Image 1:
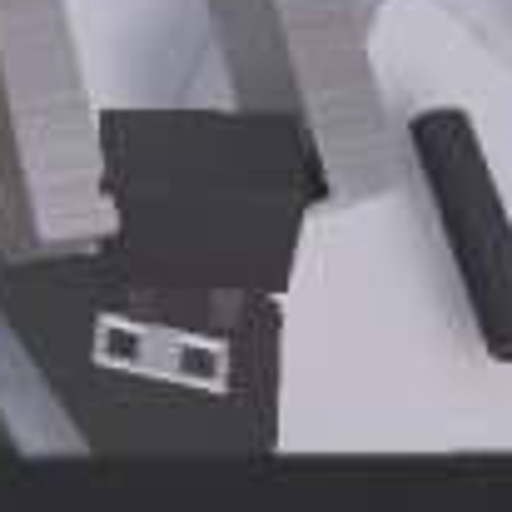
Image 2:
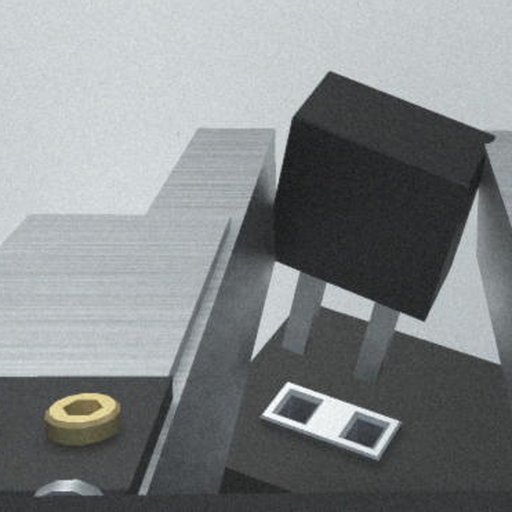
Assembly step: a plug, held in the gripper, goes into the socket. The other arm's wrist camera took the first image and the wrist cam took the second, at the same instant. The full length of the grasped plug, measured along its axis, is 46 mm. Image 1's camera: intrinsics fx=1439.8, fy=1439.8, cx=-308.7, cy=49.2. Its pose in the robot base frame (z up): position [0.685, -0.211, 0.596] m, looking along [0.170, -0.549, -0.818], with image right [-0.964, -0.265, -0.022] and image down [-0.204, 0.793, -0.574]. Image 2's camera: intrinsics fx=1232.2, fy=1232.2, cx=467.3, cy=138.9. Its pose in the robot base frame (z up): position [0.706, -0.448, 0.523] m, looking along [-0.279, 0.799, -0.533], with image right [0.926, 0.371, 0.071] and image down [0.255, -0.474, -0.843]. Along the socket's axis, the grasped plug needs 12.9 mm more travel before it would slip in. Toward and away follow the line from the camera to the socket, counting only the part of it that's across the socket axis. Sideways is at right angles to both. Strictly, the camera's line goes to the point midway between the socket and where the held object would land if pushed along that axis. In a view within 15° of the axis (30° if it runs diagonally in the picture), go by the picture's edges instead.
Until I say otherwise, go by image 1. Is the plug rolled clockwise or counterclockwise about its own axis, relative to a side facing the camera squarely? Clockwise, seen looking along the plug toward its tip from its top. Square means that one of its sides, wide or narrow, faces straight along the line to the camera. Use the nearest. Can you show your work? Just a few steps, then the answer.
Across its tip, its midline runs from (128, 313) to (235, 318)
Square to the camera, that would run from (128, 307) to (235, 324)
So it's rolled about 7° counterclockwise
Answer: Counterclockwise
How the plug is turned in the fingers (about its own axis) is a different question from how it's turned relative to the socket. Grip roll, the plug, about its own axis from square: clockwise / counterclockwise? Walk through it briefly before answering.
Across its tip, its midline runs from (128, 313) to (235, 318)
Square in the fingers, that would run from (131, 328) to (231, 303)
So it's rolled about 20° clockwise
Answer: Clockwise
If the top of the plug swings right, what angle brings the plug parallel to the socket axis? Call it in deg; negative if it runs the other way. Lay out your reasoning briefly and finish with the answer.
Tip at (181, 316)
30 mm back along its center line: (192, 215)
If it were straight, that would be at (237, 222)
The difference has a component of 42.6 px left
At about 7.8 px/mm, that's 42.6 / 7.8 = 5.5 mm
Its top leans asin(5.5 / 30) = 11° that way, so its tip points right
Answer: 11
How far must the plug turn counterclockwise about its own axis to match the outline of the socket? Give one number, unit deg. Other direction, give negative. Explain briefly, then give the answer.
Across its tip, its midline runs from (128, 313) to (235, 318)
Matched to the socket, that would run from (128, 308) to (235, 323)
So it's rolled about 6° counterclockwise
Answer: -6
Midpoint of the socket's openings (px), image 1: (161, 349)
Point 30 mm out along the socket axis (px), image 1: (212, 265)
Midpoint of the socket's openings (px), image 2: (331, 418)
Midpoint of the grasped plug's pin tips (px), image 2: (332, 358)
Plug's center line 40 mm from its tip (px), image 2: (387, 161)
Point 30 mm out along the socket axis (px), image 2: (333, 271)
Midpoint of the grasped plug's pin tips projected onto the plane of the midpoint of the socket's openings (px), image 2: (331, 418)
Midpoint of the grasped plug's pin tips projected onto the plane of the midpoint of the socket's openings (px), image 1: (161, 349)
